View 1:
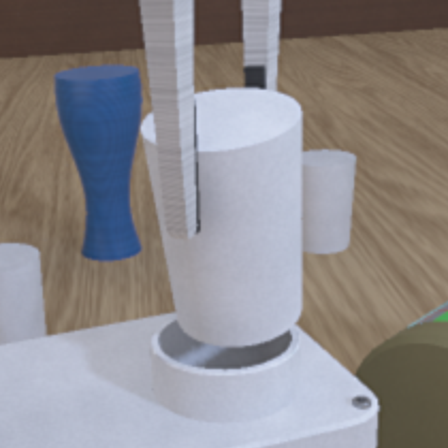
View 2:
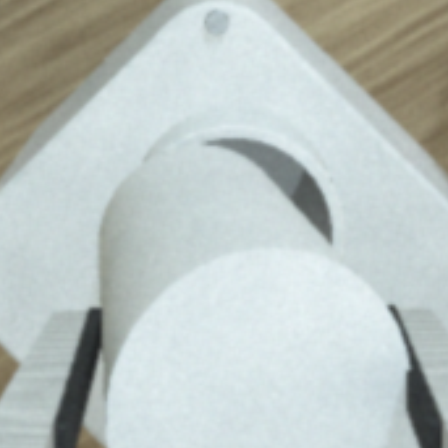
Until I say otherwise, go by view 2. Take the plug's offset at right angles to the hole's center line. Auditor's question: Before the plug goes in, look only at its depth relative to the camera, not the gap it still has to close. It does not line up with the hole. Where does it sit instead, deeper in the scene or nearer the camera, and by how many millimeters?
Nearer the camera, 1.0 mm
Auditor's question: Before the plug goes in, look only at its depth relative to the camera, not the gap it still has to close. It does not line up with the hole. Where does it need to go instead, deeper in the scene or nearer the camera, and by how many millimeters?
Deeper in the scene, 1.0 mm
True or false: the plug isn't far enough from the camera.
True
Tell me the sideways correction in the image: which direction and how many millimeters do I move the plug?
Right, 5.9 mm
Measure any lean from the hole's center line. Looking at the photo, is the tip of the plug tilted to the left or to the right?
To the left.
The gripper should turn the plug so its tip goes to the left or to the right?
So the tip goes to the right.
